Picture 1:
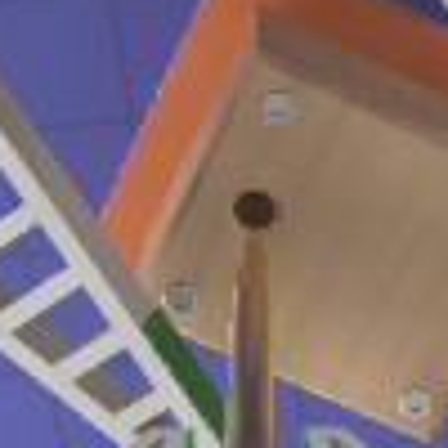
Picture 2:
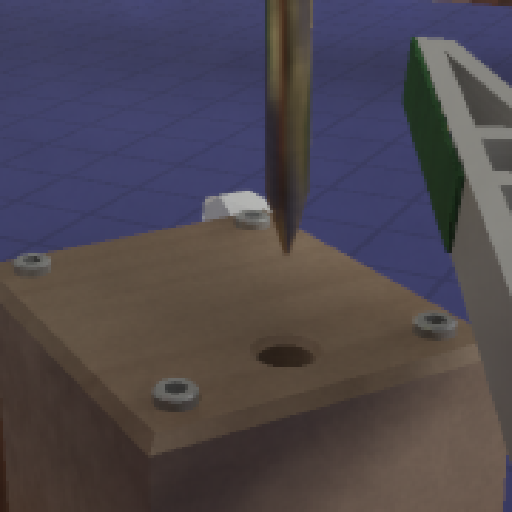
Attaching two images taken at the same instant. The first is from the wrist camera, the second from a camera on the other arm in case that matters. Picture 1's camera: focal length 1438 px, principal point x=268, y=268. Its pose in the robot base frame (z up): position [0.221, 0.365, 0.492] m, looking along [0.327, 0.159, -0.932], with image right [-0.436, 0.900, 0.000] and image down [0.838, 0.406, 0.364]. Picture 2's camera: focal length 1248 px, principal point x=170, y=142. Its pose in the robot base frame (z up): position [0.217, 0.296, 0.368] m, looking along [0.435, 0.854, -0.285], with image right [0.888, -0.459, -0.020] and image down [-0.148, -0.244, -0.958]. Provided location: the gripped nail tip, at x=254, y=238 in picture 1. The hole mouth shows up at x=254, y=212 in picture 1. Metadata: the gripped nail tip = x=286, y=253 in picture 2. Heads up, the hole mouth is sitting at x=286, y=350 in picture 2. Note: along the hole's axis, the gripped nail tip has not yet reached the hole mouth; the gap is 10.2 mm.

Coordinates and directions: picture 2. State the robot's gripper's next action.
It's lined up and straight, so guide it straight in.
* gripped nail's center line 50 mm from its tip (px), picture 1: x=249, y=423
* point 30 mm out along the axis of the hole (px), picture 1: x=252, y=299
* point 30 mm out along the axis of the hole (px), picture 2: x=287, y=51
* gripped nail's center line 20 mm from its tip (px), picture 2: x=288, y=49
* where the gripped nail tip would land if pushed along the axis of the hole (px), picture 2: x=286, y=350
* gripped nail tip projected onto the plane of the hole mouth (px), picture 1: x=254, y=212
